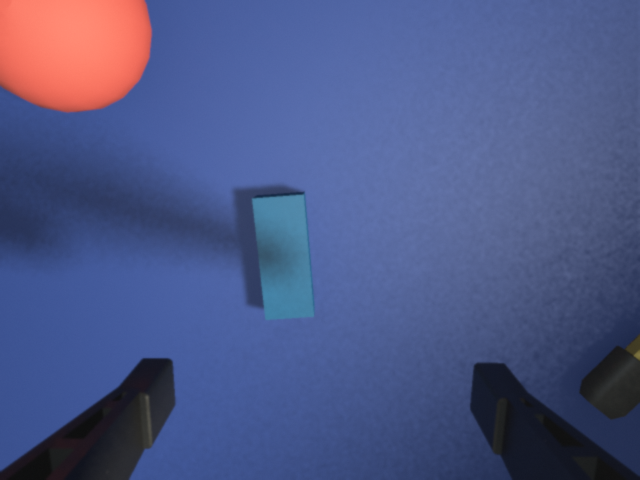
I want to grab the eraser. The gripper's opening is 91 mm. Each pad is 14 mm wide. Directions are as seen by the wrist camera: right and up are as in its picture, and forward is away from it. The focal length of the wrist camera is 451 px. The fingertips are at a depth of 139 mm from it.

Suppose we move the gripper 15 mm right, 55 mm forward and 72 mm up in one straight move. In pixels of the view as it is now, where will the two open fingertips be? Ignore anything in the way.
(250, 174) and (463, 176)

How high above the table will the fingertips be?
25 mm

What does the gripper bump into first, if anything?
Nothing

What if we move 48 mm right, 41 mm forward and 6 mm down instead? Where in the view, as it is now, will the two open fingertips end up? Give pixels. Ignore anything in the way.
(329, 365) and (558, 369)

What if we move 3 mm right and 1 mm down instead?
(182, 386) and (479, 390)

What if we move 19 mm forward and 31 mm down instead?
(192, 454) and (452, 458)

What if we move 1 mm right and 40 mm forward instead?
(210, 350) and (440, 353)

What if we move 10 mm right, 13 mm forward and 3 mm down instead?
(217, 379) and (488, 383)

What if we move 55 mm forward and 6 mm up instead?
(216, 327) and (428, 330)
